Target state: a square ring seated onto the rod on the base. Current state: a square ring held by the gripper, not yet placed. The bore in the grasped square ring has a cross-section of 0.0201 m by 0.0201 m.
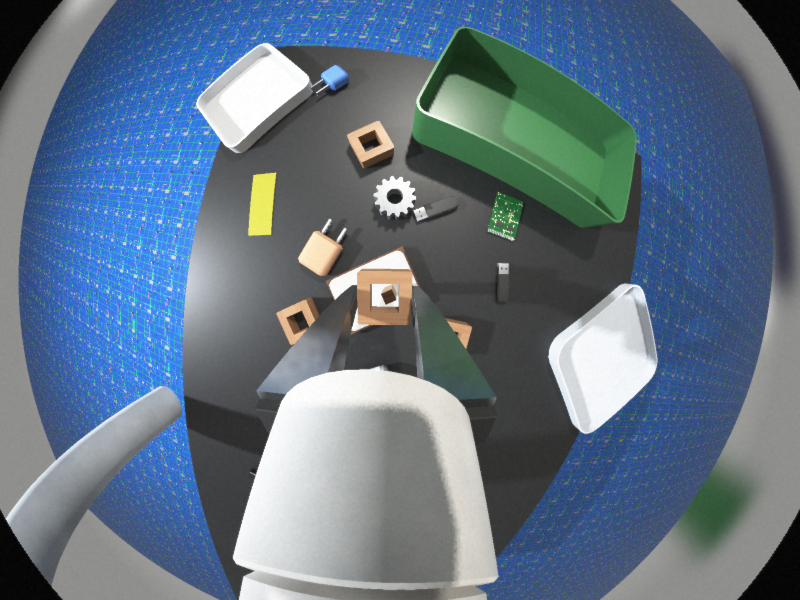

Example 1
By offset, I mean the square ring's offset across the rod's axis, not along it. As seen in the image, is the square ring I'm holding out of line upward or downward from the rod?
upward
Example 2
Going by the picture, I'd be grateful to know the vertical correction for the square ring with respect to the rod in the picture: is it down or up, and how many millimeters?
Down, 4 mm
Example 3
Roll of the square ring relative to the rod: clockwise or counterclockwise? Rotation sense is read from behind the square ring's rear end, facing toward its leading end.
Clockwise
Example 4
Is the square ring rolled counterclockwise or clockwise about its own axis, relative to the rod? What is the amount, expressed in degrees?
Clockwise, 25 deg
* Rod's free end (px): (388, 297)
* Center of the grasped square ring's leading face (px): (385, 293)
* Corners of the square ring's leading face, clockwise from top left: (360, 268), (410, 269), (409, 317), (360, 317)
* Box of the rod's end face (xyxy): [380, 289, 396, 305]
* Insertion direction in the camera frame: [-0.02, -0.12, 0.99]
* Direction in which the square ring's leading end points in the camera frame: [-0.02, -0.19, 0.98]
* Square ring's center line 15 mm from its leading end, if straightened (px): (384, 295)
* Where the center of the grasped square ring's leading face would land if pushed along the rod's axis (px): (385, 292)
